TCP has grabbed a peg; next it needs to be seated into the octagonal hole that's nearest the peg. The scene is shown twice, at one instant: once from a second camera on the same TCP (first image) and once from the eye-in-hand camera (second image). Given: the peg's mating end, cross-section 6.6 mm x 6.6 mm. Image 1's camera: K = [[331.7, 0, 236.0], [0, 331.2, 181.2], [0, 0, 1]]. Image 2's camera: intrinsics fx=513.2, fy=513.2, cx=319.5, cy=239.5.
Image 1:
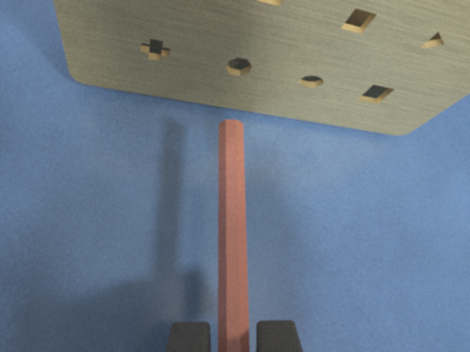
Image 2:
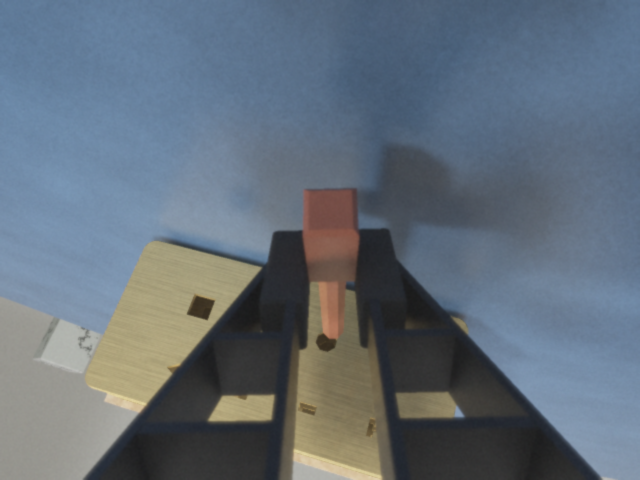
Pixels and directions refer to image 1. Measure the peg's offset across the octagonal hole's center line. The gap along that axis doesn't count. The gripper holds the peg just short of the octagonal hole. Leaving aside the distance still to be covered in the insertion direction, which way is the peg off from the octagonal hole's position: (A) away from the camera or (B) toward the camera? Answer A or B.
B
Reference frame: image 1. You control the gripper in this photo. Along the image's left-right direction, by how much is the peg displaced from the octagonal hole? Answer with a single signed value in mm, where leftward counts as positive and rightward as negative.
+2.6 mm
